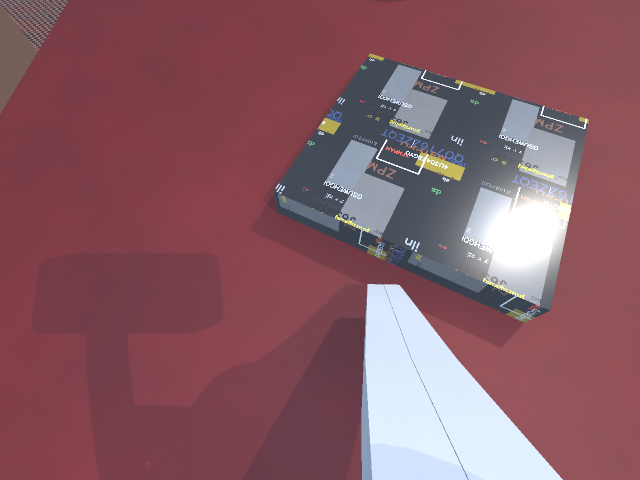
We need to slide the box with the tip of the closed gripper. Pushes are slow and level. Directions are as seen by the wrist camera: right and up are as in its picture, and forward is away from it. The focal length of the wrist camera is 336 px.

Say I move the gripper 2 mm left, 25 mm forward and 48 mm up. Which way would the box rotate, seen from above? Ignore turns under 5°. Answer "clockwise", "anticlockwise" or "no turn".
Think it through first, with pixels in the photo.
The push goes from [381, 298] to [370, 205].
In the photo, it goes mostly up.
The center of mass is at [434, 166]. Projected to the push's height, it's at [436, 162].
The push's line passes left of the center of mass.
Pushing up, left of the center of mass, turns it clockwise.
Answer: clockwise

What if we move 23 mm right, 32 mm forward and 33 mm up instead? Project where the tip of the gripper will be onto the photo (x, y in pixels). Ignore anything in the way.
[411, 232]

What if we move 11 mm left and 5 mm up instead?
[359, 287]
